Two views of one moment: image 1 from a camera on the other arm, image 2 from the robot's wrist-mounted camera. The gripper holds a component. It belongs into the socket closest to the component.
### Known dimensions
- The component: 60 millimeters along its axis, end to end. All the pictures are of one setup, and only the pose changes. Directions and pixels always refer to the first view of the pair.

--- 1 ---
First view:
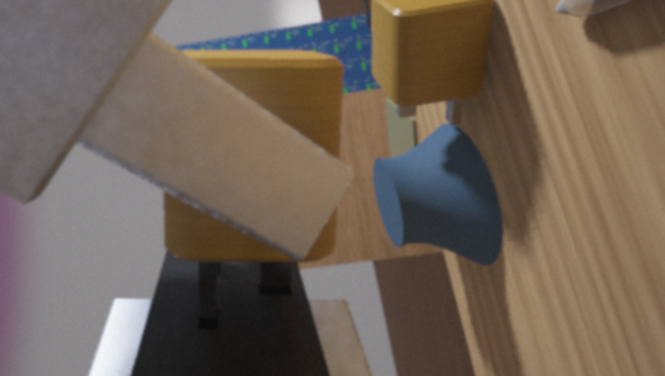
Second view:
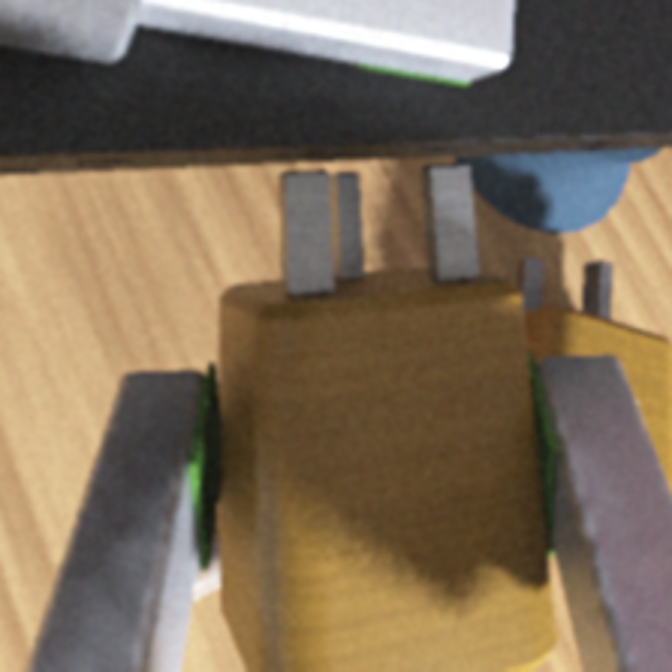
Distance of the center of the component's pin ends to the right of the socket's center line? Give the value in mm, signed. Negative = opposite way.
0

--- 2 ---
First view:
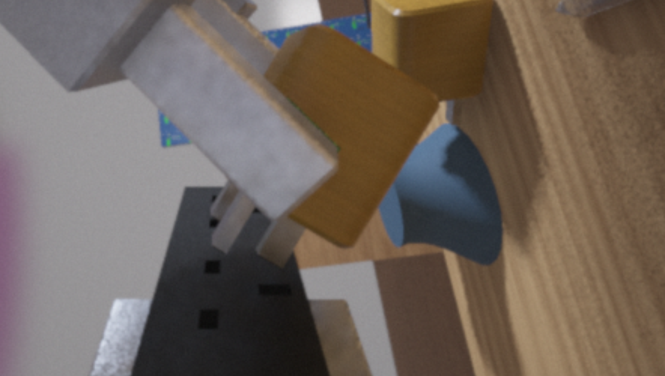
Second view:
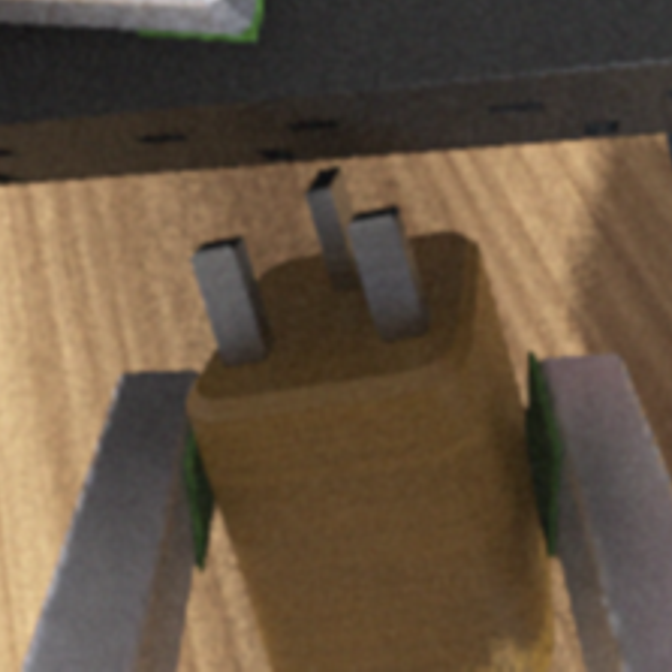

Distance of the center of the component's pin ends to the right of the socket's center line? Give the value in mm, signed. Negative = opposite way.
0
